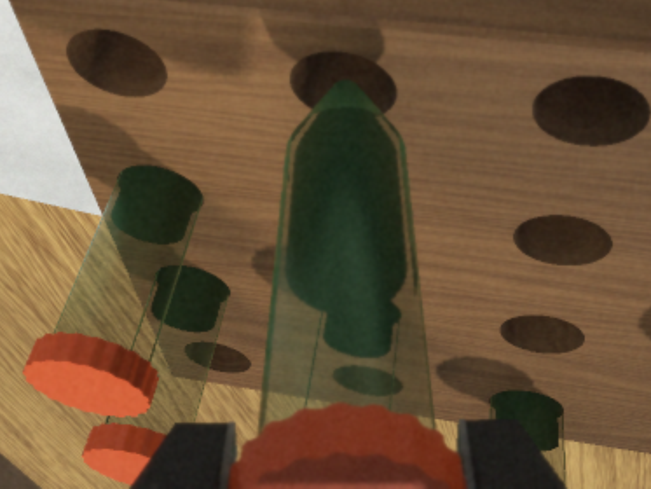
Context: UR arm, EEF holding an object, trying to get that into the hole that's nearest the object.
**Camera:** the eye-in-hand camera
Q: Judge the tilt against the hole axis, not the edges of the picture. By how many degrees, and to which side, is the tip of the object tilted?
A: 7° to the left
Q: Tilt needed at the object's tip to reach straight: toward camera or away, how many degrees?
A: Toward, 19°
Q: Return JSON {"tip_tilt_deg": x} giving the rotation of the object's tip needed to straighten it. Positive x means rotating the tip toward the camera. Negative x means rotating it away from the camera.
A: {"tip_tilt_deg": 19}
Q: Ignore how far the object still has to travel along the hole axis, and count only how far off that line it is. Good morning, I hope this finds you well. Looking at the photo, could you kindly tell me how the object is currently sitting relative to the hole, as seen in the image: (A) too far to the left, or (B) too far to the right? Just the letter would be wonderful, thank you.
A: B
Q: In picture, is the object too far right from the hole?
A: Yes
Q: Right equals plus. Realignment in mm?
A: -0.7 mm
